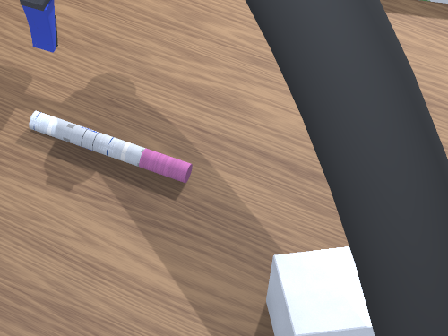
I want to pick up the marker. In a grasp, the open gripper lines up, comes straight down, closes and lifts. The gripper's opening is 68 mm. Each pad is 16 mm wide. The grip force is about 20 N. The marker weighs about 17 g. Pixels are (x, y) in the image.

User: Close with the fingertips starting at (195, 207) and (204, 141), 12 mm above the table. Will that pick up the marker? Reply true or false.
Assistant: false
